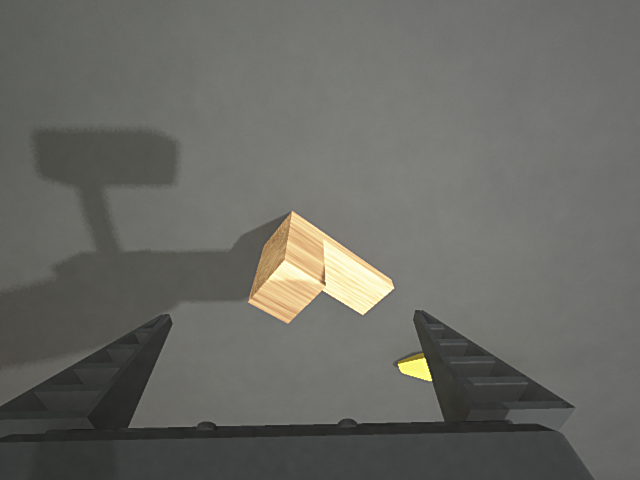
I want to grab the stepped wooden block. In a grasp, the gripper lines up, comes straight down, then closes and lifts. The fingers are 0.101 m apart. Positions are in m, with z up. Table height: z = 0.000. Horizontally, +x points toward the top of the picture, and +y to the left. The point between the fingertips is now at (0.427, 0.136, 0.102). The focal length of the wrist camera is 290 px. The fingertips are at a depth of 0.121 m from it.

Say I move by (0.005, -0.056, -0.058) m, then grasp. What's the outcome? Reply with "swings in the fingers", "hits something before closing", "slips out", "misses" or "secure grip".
hits something before closing

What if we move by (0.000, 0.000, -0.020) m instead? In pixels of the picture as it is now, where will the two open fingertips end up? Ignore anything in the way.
(188, 288) and (401, 285)

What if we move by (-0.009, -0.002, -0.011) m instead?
(191, 316) and (408, 313)

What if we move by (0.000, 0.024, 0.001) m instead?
(111, 321) and (357, 317)
